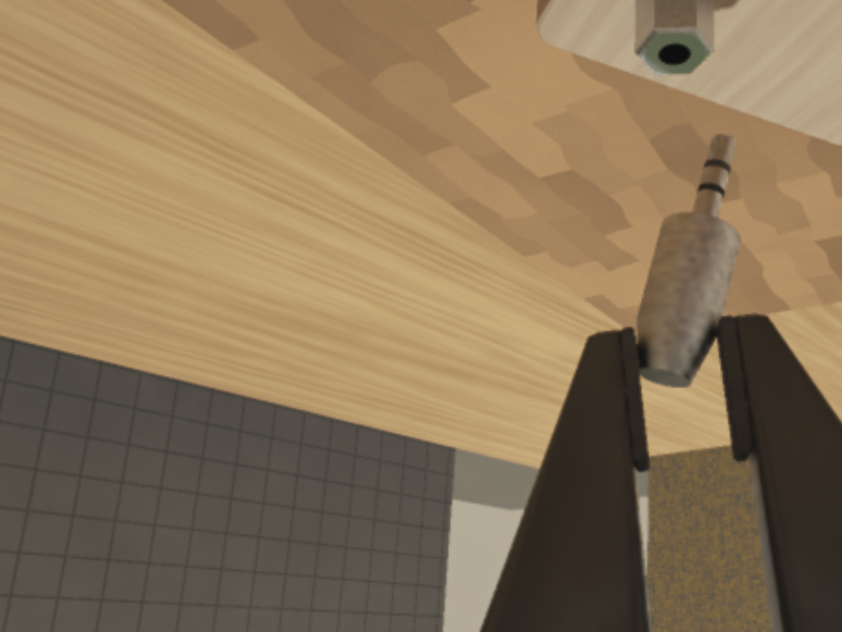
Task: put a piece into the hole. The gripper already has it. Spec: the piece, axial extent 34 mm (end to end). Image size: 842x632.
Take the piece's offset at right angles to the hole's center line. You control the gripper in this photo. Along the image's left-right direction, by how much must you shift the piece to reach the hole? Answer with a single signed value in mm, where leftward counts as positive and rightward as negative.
+6.4 mm
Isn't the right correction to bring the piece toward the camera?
Yes
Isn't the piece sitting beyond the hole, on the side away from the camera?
Yes
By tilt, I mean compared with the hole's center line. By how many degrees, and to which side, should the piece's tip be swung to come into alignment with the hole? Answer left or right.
13 degrees, left
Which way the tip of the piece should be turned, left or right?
It should be turned to the left.
